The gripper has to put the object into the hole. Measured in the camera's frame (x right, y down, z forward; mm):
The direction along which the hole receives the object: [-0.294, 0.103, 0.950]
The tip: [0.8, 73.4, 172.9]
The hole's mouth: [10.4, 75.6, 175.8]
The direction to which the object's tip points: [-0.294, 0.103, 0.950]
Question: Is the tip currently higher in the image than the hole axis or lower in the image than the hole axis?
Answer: Higher
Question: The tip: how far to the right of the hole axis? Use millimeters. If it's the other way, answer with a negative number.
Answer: -10.0
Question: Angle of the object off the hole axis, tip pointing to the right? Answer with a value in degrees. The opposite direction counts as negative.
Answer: 0
